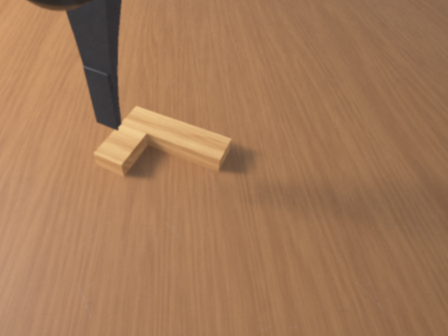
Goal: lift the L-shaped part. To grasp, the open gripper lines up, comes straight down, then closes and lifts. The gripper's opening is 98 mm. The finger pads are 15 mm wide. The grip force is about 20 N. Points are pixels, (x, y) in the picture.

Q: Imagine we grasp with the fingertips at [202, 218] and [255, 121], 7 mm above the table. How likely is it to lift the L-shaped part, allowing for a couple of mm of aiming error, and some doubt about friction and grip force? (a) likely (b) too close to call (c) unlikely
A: b
